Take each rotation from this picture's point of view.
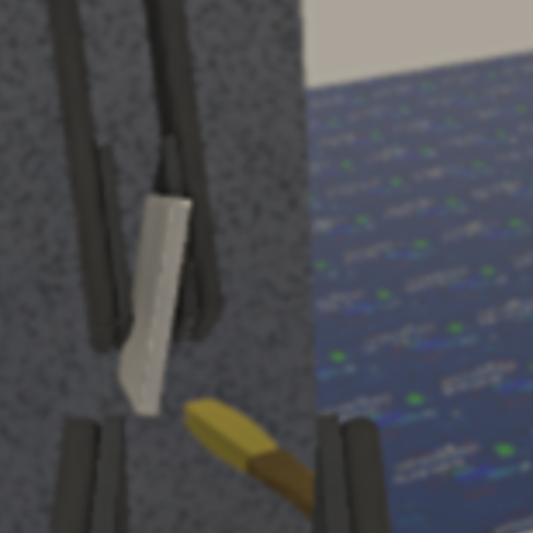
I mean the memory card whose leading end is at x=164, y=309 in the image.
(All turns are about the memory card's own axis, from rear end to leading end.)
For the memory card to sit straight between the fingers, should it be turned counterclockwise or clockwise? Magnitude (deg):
Counterclockwise, 15 deg
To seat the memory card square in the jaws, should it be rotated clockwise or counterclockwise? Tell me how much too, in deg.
Counterclockwise, 15 deg
